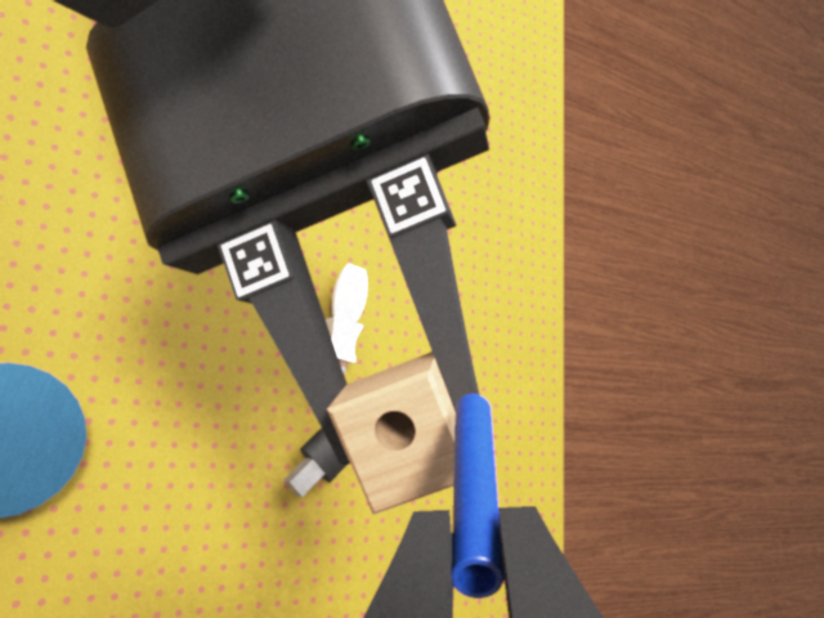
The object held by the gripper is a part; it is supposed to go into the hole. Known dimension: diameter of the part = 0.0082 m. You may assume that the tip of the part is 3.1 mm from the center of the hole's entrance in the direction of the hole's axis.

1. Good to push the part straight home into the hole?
Not yet. Tilt the part's rear end 4 deg left and 13 deg towards the camera, pivoting on its tip. Move the part 17 mm left and 10 mm away from the camera. Then slide it straight in.
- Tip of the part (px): [473, 410]
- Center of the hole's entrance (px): [395, 430]
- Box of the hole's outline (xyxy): [374, 410, 415, 450]
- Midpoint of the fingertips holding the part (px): [475, 532]
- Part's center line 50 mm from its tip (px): [477, 563]
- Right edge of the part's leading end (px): [490, 413]
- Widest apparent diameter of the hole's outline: 42 px
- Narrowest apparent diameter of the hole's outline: 40 px
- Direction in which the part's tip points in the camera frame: [0.07, -0.35, 0.93]
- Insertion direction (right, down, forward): [0.09, -0.13, 0.99]
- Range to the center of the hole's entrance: 16.3 cm
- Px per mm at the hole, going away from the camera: 4.0
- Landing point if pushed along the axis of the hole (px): [473, 406]
